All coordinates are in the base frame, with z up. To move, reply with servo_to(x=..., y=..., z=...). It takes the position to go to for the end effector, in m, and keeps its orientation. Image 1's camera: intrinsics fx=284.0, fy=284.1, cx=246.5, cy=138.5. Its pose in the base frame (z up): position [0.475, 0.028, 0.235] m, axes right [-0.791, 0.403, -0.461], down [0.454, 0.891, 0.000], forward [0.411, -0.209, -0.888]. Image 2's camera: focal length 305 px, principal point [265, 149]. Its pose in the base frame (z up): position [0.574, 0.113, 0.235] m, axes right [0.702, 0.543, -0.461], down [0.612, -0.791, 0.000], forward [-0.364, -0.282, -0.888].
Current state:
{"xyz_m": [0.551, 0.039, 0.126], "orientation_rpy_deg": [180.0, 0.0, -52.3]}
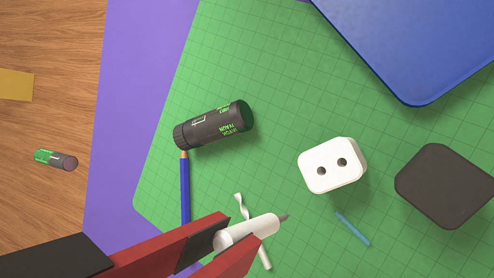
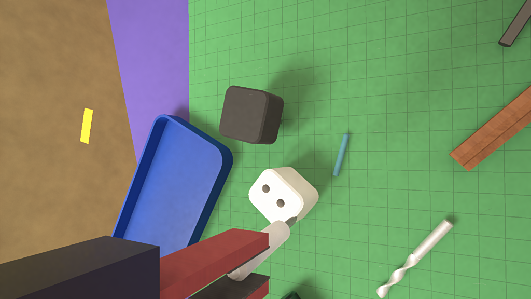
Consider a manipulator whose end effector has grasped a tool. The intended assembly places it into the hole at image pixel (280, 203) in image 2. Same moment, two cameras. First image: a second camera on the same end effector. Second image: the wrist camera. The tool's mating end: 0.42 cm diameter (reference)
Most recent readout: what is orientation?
[180.0, 0.0, -52.3]
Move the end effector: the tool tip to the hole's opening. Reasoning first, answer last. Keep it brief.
Now at [0.551, 0.039, 0.126]
Move by [-0.021, -0.016, -0.035]
x: 0.551 - 0.021 = 0.530
y: 0.039 - 0.016 = 0.023
z: 0.126 - 0.035 = 0.091
=> servo_to(x=0.530, y=0.023, z=0.091)
